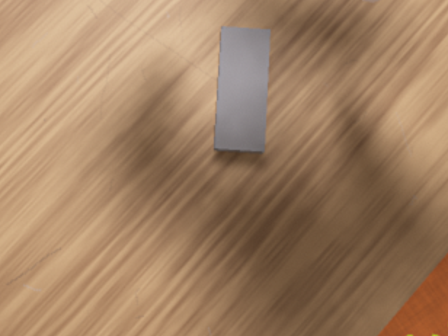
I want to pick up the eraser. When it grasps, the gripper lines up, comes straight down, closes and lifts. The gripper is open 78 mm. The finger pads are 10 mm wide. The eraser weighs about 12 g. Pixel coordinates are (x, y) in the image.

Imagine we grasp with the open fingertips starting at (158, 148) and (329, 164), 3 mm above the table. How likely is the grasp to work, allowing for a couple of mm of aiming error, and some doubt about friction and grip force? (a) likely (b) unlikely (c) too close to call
c
